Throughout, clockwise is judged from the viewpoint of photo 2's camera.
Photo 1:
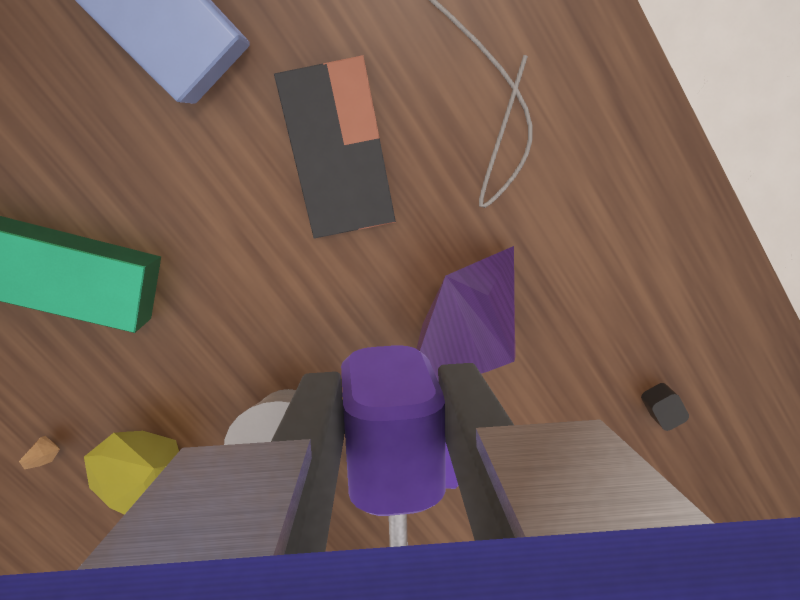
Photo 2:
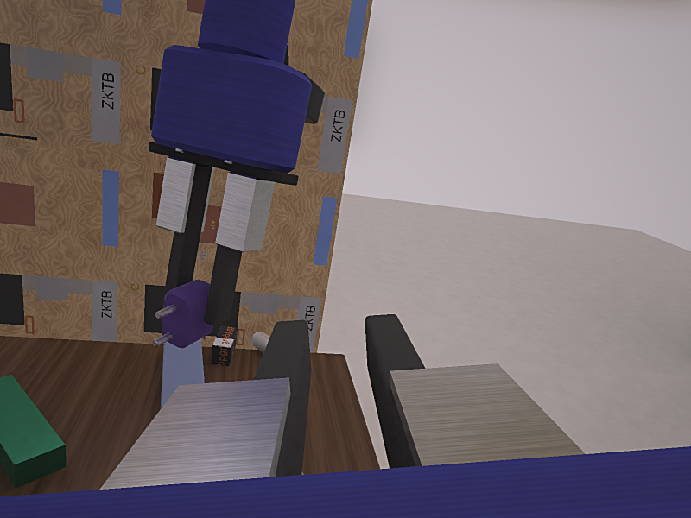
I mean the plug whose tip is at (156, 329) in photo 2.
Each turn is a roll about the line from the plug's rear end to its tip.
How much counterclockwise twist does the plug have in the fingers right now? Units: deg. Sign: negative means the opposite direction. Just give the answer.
-4

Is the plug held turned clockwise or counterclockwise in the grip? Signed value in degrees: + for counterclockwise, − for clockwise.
-4

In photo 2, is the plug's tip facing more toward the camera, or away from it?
Toward
